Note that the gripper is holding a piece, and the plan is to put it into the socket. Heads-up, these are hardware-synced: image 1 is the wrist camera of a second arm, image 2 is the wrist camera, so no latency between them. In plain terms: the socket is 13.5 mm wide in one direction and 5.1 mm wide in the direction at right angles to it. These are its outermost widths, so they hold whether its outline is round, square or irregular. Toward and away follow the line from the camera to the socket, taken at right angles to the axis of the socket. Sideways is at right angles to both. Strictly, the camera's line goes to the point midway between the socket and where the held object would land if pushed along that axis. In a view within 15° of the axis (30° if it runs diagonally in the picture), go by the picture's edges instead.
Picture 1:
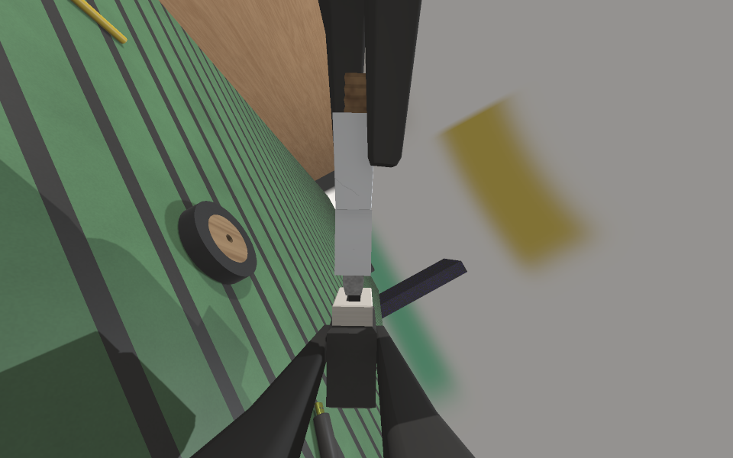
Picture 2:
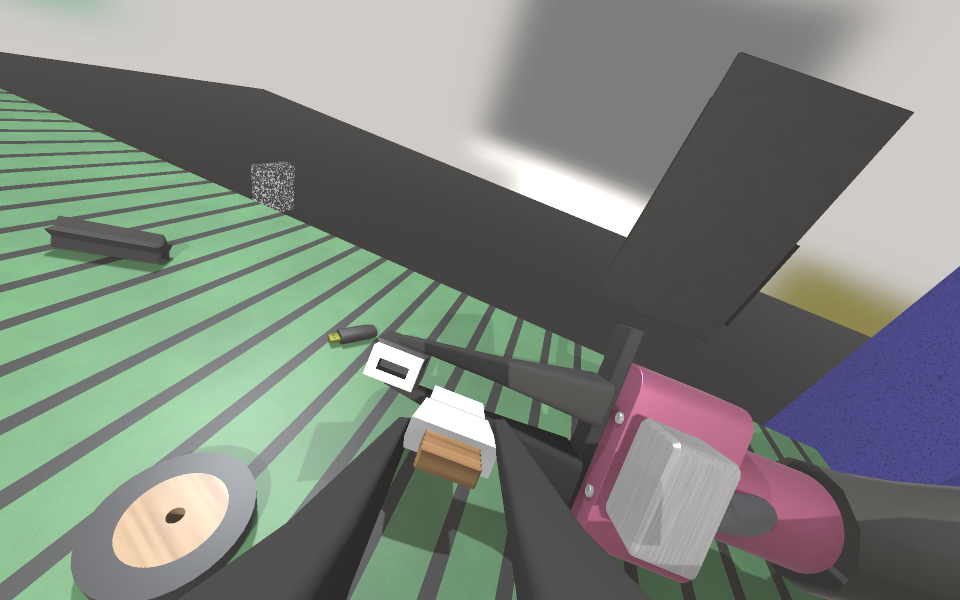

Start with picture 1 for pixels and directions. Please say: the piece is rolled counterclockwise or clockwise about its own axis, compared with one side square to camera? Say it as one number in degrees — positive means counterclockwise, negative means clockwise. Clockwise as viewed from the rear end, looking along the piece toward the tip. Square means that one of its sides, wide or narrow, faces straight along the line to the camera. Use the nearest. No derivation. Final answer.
-2

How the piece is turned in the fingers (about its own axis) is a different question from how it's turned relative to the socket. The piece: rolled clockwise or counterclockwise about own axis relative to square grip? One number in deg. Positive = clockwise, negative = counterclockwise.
20

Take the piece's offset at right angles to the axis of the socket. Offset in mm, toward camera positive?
29.4 mm

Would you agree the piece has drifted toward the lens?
Yes
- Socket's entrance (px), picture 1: [354, 295]
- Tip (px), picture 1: [354, 289]
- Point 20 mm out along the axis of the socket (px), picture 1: [354, 243]
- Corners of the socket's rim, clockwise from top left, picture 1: [348, 290], [361, 290], [360, 301], [346, 301]
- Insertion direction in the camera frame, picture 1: [-0.02, 1.00, 0.05]
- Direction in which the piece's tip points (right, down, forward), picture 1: [-0.02, 1.00, 0.05]
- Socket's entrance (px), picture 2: [392, 368]
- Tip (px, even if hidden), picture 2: [455, 398]
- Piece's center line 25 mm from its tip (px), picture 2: [452, 424]
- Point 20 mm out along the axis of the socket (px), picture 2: [379, 381]
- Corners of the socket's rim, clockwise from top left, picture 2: [379, 357], [409, 368], [404, 379], [375, 368]
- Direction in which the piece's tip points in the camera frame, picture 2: [-0.04, -0.03, 1.00]
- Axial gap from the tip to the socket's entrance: 11.0 mm
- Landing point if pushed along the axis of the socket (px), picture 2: [456, 390]
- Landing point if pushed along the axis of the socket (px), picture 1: [353, 330]
